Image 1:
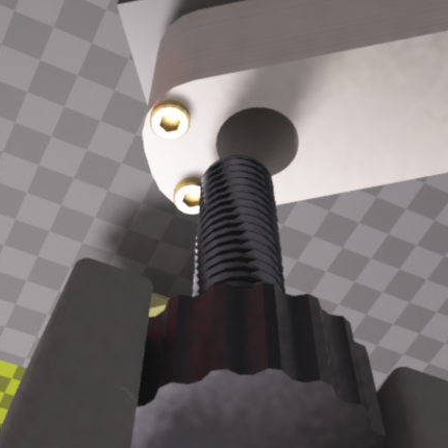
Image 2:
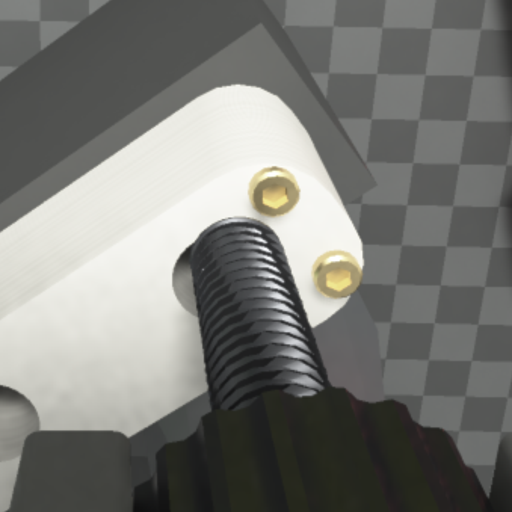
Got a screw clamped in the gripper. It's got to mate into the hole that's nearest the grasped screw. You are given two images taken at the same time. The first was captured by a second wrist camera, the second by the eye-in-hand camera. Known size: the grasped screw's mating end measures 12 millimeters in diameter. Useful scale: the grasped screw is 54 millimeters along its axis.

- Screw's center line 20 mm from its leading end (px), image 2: (261, 359)
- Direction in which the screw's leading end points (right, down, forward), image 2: [0.00, -0.36, 0.93]

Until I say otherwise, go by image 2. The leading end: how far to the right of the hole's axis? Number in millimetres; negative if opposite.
2.2

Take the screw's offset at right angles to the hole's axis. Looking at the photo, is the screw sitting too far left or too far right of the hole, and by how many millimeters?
Too far right, 2.2 mm
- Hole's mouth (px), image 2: (223, 278)
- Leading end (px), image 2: (236, 256)

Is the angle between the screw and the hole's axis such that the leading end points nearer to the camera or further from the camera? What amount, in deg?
2° nearer

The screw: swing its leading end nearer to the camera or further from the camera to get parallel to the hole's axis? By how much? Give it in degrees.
2° further
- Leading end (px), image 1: (236, 185)
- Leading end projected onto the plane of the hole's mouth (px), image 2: (232, 238)

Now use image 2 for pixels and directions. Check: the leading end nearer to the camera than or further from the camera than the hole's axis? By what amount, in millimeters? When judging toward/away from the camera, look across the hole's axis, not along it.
5.6 mm nearer
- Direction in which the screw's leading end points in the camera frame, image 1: [-0.05, -0.44, 0.90]
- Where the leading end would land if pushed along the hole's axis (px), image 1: (236, 170)
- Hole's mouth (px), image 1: (257, 143)

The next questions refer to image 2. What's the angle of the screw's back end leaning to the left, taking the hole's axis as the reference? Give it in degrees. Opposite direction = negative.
-1

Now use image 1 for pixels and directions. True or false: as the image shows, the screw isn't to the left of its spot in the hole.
False

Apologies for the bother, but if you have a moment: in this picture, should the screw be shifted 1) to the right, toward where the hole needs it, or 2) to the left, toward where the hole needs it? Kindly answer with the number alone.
1
